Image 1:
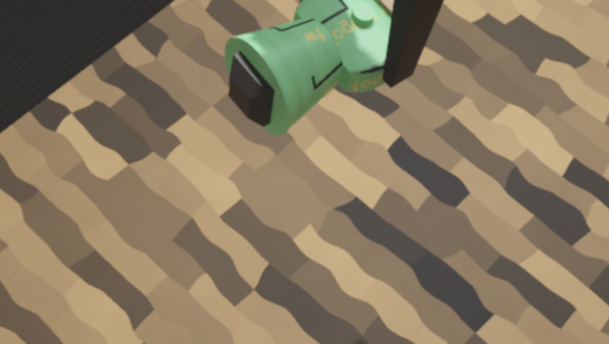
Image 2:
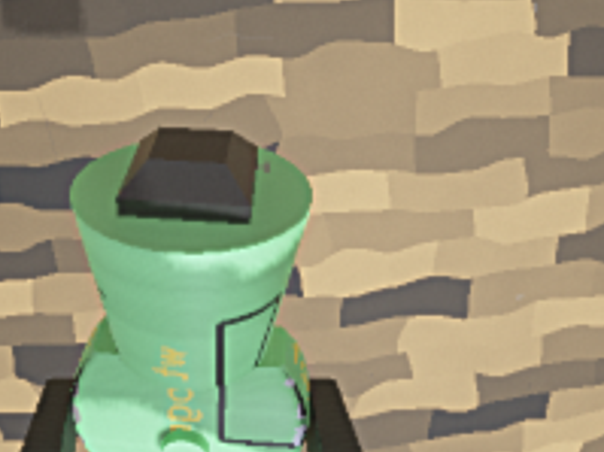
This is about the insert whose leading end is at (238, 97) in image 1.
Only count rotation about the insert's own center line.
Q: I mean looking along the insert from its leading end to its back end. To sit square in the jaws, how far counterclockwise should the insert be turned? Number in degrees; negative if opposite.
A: 7

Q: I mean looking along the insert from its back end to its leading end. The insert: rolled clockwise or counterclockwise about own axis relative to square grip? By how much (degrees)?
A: counterclockwise, 7°

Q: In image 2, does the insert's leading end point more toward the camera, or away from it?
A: toward

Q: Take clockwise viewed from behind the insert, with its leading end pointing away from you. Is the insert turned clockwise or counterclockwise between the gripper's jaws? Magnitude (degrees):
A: counterclockwise, 7°

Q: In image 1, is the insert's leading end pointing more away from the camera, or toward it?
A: toward
